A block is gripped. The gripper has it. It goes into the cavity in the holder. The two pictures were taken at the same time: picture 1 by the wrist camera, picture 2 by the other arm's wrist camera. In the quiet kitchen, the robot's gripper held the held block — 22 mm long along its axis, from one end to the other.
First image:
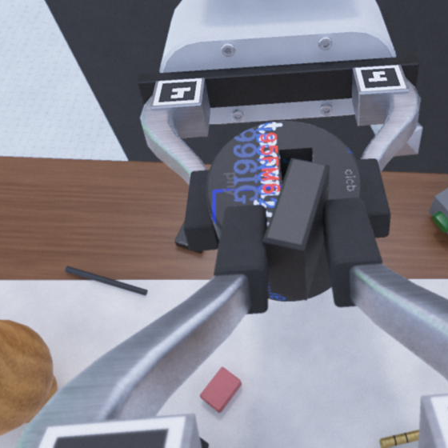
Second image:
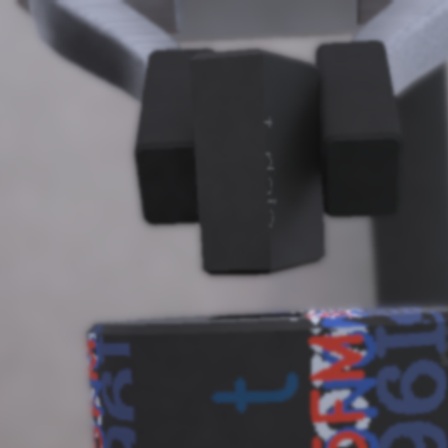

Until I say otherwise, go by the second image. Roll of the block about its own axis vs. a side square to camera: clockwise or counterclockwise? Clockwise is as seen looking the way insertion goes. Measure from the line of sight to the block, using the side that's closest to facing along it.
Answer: clockwise
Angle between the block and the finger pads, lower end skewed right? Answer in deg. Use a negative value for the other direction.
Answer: 0
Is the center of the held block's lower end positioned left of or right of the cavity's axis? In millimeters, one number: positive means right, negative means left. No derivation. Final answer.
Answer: 1.3
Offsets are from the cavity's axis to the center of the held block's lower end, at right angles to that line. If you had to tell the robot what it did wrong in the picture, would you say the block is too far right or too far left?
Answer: I'd say it's too far right.
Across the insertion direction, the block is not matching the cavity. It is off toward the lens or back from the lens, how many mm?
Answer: Back from the lens, 21.7 mm.
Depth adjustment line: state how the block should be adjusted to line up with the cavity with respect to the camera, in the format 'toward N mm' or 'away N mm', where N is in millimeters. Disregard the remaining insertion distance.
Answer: toward 21.7 mm
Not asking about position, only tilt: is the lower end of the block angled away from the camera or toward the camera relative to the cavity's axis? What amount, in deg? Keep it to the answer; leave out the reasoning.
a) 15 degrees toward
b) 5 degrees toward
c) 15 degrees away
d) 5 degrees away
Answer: d
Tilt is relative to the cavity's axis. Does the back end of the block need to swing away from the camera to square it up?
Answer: Yes
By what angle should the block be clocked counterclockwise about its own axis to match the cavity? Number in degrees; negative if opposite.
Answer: 18
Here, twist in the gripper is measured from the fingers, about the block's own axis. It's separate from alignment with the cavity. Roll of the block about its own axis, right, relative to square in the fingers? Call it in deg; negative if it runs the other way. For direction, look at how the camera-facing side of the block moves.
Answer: -18
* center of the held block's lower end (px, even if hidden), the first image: (300, 258)
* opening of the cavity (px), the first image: (298, 182)
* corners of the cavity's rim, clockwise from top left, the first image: (278, 149), (312, 147), (319, 218), (283, 221)
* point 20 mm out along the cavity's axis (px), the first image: (295, 133)
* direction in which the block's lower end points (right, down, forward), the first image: [0.03, 0.56, 0.83]
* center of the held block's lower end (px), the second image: (267, 269)
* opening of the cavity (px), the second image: (257, 315)
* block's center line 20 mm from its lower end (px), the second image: (259, 77)
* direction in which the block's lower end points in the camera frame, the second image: [0.04, 0.96, 0.26]
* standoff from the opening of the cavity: 4.6 mm
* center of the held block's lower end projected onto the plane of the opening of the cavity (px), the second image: (269, 311)
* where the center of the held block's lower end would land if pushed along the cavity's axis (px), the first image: (301, 266)
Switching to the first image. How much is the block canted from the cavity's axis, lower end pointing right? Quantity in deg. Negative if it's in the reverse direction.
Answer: 0
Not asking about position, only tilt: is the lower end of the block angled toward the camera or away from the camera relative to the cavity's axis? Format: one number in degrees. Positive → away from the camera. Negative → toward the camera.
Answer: -5
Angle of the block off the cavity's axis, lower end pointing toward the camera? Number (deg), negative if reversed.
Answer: 5
